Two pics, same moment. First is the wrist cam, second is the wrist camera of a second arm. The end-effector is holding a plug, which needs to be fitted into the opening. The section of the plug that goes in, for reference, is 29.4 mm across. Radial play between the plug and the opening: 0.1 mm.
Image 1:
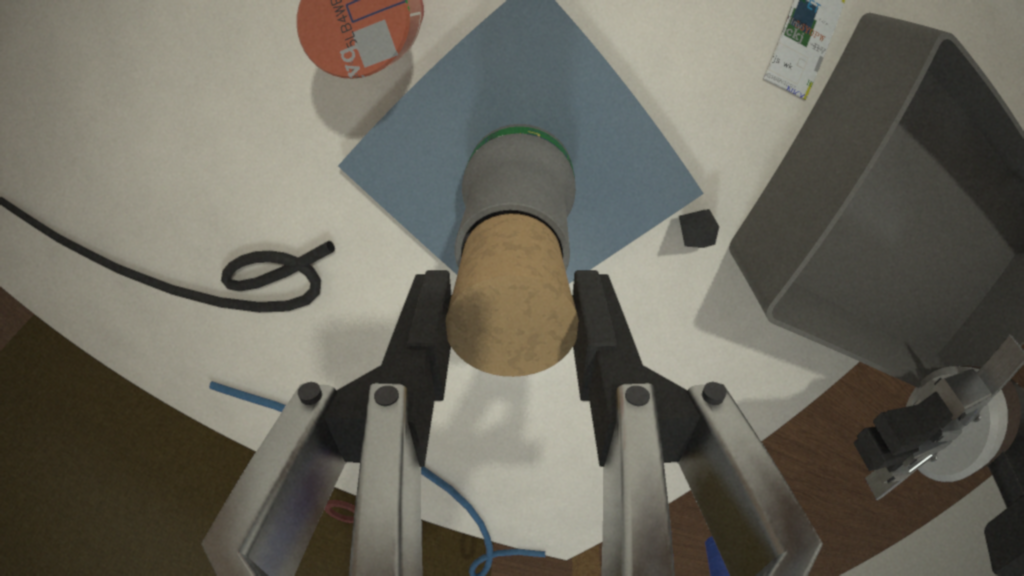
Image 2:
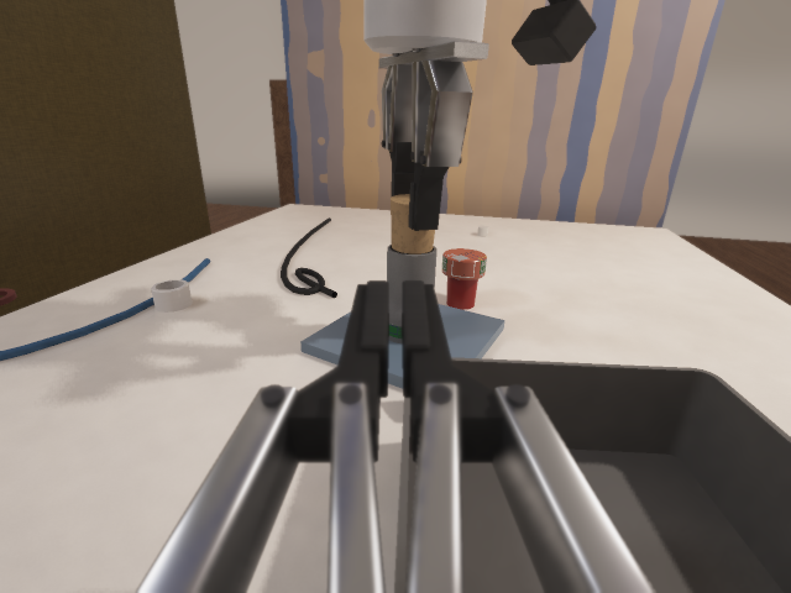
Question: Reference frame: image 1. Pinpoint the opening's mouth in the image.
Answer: [511, 255]
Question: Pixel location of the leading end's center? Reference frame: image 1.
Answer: [512, 257]
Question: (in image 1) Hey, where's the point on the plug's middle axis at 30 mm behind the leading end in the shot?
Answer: [512, 325]
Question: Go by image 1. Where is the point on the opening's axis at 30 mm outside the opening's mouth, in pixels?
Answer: [504, 323]
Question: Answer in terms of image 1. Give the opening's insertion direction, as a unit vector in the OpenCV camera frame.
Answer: [0.05, -0.58, 0.81]
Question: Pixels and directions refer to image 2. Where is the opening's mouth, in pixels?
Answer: [412, 247]
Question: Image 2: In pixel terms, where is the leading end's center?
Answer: [412, 246]
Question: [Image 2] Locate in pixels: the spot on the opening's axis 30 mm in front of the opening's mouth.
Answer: [413, 203]
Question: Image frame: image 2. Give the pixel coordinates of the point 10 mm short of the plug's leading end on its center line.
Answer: [413, 232]
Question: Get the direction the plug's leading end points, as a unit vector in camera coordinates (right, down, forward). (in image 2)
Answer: [-0.03, 0.90, 0.44]
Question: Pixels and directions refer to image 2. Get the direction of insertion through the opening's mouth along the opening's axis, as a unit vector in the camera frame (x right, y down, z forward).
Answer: [-0.02, 0.92, 0.39]
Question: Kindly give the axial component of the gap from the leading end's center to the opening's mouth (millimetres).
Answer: 1 mm
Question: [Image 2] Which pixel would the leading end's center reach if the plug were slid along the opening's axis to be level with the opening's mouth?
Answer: [412, 248]
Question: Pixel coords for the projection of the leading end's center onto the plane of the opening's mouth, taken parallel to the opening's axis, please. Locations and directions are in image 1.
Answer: [512, 255]
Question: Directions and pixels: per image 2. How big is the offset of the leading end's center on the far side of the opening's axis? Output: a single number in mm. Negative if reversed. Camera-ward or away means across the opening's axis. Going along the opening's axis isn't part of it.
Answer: 0
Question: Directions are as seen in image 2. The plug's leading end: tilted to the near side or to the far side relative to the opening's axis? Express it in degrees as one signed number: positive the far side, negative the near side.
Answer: +3
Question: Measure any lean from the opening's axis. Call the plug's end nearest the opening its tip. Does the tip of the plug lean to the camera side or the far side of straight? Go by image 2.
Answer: It leans to the far side, by 3°.
